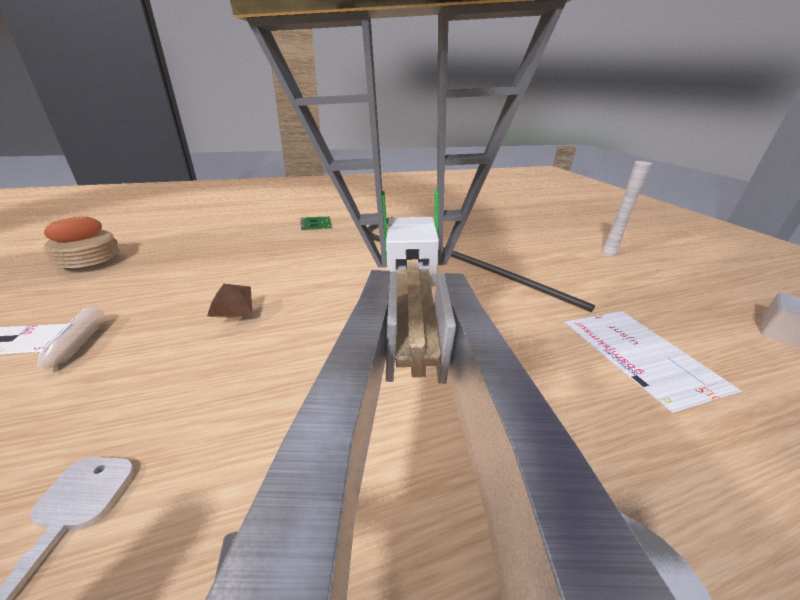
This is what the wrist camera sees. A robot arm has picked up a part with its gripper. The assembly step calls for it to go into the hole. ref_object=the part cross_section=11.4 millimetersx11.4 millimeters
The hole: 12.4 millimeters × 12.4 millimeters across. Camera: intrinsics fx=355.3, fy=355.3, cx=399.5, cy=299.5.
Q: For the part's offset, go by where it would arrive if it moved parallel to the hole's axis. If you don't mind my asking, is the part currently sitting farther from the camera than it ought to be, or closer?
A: farther
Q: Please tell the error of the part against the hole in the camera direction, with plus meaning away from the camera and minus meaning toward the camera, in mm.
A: +1.6 mm
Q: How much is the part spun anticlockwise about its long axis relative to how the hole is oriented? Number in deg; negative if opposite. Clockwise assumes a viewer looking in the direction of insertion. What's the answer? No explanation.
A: 3
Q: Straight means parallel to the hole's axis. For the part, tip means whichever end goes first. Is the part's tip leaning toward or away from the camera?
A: It's leaning toward the camera.
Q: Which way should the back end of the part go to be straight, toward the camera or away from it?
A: Toward the camera, by 4°.
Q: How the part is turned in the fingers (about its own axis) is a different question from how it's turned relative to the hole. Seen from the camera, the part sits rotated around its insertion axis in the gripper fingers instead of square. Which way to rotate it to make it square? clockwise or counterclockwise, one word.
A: clockwise
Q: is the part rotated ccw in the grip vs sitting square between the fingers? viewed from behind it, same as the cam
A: yes
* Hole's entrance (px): (412, 265)
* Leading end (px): (413, 273)
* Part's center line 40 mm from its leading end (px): (417, 345)
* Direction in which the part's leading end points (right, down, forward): [0.00, -0.55, 0.84]
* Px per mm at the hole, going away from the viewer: 2.5
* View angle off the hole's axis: 24 deg
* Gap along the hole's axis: 0.35 cm
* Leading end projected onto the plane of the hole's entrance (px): (412, 269)
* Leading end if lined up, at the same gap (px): (412, 269)
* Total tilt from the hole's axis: 4 deg
